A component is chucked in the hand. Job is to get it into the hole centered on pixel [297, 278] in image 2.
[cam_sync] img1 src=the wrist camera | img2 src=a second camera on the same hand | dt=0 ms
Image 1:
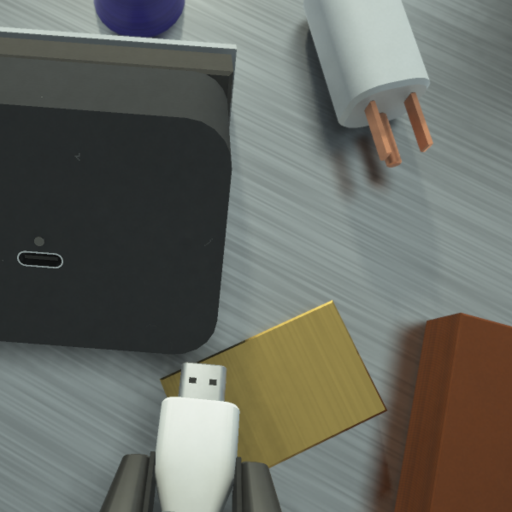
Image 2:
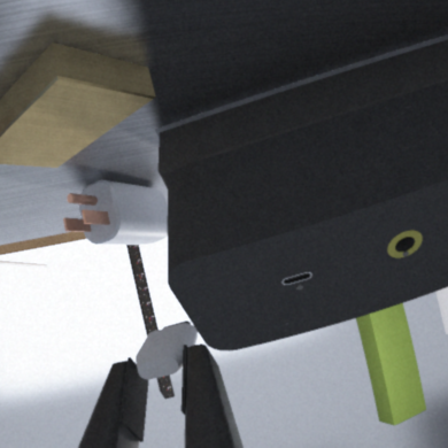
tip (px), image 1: x=204, y=365
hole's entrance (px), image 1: x=40, y=259
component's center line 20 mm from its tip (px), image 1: x=193, y=482
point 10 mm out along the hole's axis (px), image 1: x=26, y=284
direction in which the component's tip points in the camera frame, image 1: [0.10, -0.83, 0.55]
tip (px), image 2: x=176, y=327
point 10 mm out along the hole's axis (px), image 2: x=303, y=305
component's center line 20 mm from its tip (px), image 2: x=162, y=359
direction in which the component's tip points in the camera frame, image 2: [0.19, -0.07, 0.98]
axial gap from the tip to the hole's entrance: 14.7 mm
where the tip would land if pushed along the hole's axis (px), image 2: x=176, y=285
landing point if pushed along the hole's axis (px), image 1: x=205, y=321
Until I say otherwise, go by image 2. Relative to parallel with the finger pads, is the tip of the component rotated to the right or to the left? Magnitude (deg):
left, 2°
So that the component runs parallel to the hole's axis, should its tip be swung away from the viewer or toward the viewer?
toward
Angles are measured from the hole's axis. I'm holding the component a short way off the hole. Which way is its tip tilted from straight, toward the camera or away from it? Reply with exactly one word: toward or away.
away
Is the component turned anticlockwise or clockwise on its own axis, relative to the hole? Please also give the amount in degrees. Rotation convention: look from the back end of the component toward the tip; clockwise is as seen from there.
anticlockwise, 2°
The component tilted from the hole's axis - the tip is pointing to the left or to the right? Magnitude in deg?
right, 4°
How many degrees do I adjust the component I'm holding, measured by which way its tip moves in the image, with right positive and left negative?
-4°
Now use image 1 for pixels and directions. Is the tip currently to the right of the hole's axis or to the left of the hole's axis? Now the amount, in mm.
right, 35.3 mm
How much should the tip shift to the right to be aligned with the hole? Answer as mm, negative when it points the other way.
-35.3
